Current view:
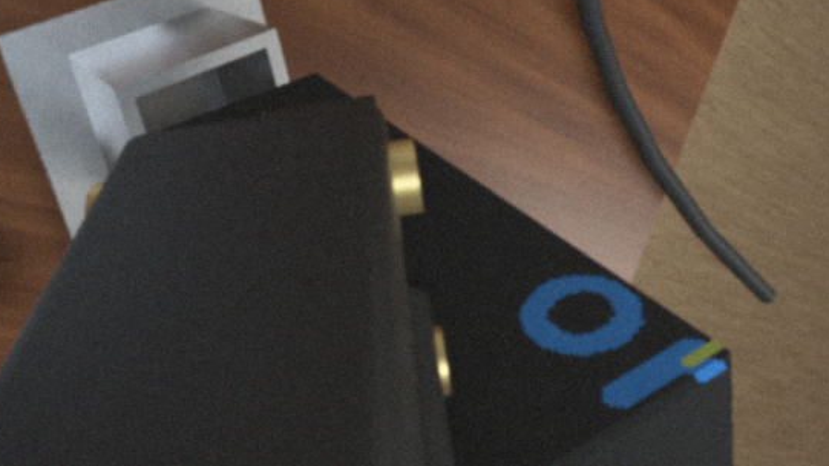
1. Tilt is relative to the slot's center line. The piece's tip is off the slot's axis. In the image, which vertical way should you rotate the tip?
Down
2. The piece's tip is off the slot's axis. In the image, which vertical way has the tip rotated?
Up
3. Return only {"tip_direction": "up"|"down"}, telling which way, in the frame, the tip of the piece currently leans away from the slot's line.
{"tip_direction": "up"}
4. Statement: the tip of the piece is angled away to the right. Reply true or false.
true
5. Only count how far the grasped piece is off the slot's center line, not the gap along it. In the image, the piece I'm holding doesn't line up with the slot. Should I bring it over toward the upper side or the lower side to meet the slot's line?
lower
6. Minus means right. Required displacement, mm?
-3.9 mm
